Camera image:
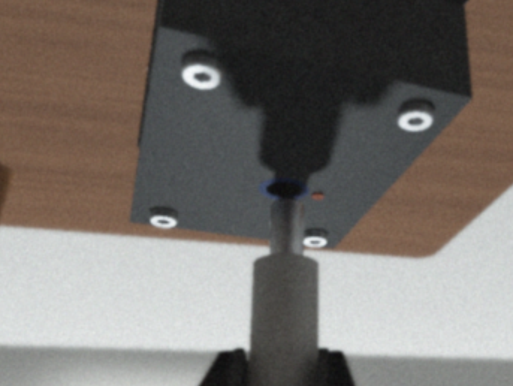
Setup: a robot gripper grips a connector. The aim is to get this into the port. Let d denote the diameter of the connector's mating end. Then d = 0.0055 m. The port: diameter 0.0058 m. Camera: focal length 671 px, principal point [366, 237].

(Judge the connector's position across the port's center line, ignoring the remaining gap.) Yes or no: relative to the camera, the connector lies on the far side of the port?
Yes
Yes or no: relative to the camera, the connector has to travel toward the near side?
Yes
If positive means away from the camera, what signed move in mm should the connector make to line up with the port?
-2 mm
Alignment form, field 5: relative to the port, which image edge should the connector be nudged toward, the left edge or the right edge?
Left edge
